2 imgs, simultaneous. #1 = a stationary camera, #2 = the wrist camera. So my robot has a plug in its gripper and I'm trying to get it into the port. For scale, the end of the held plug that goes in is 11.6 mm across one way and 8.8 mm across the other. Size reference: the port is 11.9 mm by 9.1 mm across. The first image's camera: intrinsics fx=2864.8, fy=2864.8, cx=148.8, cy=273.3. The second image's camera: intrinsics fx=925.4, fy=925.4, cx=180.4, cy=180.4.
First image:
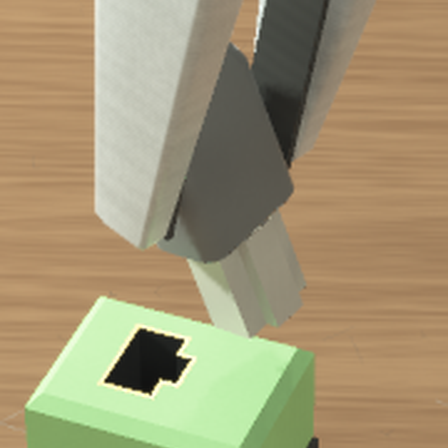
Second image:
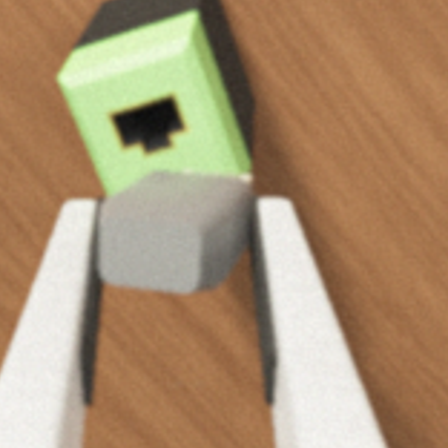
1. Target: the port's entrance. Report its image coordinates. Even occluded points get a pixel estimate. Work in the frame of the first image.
(144, 361)
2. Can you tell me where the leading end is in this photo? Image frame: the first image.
(261, 307)
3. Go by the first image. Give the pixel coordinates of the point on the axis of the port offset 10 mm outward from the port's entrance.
(142, 303)
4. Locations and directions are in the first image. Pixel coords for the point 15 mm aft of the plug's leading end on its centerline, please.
(226, 218)
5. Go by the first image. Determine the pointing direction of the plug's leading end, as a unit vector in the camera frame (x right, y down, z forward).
[0.32, 0.76, 0.56]
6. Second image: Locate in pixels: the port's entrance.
(148, 122)
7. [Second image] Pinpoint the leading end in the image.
(216, 191)
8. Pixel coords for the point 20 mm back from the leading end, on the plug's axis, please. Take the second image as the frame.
(189, 217)
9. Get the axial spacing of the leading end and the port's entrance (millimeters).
6.7
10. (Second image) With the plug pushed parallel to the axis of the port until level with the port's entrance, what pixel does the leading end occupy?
(218, 174)
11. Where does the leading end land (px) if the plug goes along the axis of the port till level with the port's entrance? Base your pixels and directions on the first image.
(261, 346)
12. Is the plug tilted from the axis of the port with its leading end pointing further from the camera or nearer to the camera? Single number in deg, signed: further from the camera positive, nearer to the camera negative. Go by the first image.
-3
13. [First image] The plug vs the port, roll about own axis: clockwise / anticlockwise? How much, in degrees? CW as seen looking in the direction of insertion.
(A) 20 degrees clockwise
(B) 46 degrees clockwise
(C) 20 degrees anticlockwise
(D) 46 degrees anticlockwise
A
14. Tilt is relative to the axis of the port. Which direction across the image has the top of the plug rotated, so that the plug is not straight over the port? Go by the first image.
Left
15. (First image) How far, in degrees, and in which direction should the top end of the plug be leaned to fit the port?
17° to the right
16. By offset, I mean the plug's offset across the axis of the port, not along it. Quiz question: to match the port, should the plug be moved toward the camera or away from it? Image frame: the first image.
Toward it
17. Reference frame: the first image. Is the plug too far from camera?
Yes
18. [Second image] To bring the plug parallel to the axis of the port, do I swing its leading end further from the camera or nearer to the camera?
Nearer
